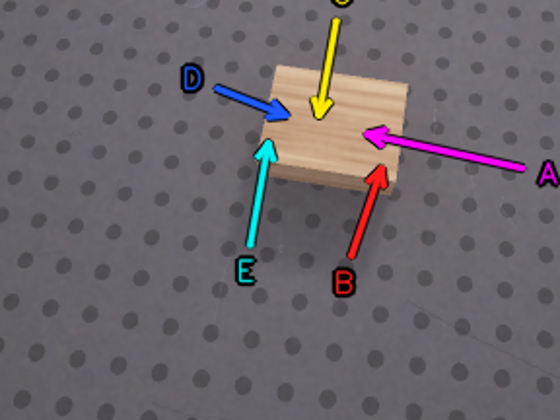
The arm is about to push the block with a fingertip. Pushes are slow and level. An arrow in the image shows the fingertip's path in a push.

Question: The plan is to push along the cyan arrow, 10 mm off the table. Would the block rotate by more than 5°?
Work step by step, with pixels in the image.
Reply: The push goes from (250, 245) to (268, 143).
In the image, it goes mostly up.
The center of mass is at (334, 130).
The push's line passes left of the center of mass.
Pushing up, left of the center of mass, turns it clockwise.
Answer: Yes.
